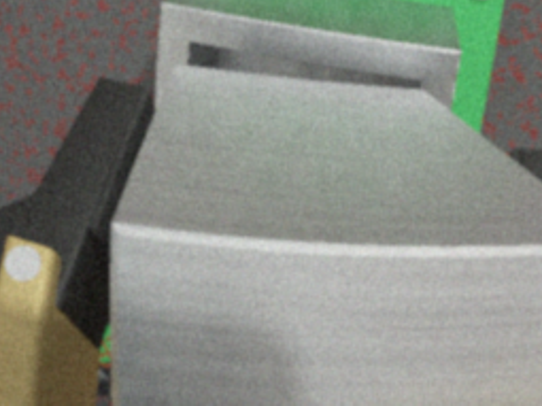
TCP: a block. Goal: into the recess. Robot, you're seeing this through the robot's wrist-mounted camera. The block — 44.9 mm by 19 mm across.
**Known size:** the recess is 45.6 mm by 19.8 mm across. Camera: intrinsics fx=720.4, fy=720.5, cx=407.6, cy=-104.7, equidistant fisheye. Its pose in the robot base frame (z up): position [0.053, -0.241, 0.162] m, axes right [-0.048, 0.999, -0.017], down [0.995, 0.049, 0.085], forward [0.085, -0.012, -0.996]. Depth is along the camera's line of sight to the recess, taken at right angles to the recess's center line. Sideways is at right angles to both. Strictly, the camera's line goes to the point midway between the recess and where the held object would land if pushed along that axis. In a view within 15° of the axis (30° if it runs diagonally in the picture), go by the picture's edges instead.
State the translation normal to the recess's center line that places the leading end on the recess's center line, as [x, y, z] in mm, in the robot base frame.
[0.4, -1.5, 0.0]

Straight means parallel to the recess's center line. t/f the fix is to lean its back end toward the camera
false

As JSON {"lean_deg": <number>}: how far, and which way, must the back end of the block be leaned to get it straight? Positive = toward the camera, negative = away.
{"lean_deg": -13.0}

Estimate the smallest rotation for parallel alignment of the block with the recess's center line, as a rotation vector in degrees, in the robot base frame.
[14, 8, 0]

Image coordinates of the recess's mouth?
[297, 108]

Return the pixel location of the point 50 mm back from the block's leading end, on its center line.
[336, 244]

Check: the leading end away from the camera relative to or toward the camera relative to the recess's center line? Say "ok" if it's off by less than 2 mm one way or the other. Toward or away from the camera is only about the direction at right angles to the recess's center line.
ok

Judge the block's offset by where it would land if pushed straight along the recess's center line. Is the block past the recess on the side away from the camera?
No

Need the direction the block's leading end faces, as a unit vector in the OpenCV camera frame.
[-0.24, 0.05, 0.97]

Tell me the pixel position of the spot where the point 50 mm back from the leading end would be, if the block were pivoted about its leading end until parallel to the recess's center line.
[228, 291]

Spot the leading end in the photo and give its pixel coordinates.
[296, 129]

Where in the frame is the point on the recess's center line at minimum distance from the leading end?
[287, 131]

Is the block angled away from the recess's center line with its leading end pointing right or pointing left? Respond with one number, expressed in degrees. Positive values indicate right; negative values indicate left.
-10.5

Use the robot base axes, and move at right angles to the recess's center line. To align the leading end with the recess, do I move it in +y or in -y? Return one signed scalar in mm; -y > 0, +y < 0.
+1.5
